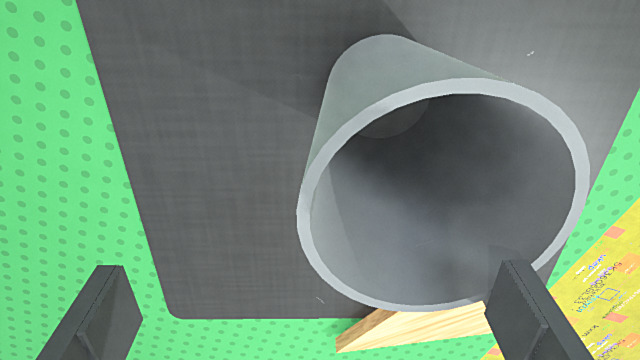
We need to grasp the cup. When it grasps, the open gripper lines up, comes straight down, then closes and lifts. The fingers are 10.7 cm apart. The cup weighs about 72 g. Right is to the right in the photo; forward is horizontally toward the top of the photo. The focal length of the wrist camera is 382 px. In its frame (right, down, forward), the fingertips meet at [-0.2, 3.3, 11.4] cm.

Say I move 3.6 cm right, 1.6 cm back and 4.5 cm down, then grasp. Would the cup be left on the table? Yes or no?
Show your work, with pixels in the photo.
Open fingertips: [271, 233] and [523, 230]
Their height above the table: 5.9 cm
Way in: clear.
The fingers overlap it by 4.2 cm from their tips.
They meet a corner or a slope.
That's too steep for friction to hold.
Answer: Yes
